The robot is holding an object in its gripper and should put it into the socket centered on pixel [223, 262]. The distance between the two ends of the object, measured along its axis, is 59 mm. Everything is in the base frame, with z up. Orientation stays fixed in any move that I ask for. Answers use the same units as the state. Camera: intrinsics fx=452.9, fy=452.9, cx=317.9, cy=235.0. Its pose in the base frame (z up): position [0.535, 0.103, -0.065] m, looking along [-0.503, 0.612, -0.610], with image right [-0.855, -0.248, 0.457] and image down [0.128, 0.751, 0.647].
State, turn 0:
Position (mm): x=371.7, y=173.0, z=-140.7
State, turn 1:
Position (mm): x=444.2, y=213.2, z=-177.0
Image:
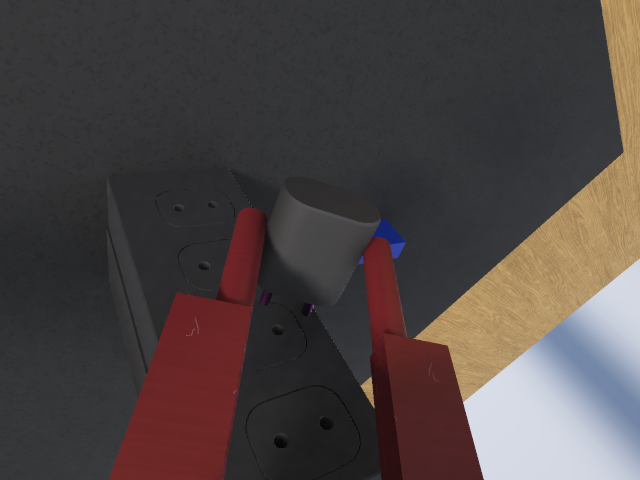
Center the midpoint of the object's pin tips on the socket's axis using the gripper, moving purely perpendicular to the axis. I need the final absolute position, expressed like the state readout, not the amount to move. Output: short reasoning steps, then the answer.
Now at x=444.2, y=213.2, z=-177.0
Move by x=13.3, y=0.0, z=-40.5
x: 444.2 + 13.3 = 457.5
y: 213.2 + 0.0 = 213.2
z: -177.0 - 40.5 = -217.5
Answer: x=457.5, y=213.2, z=-217.5

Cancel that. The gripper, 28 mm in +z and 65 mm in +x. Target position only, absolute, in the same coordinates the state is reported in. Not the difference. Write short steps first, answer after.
Now at x=444.2, y=213.2, z=-177.0
Move by x=65.0, y=0.0, z=28.0
x: 444.2 + 65.0 = 509.2
y: 213.2 + 0.0 = 213.2
z: -177.0 + 28.0 = -149.0
Answer: x=509.2, y=213.2, z=-149.0

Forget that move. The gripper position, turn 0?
x=371.7, y=173.0, z=-140.7
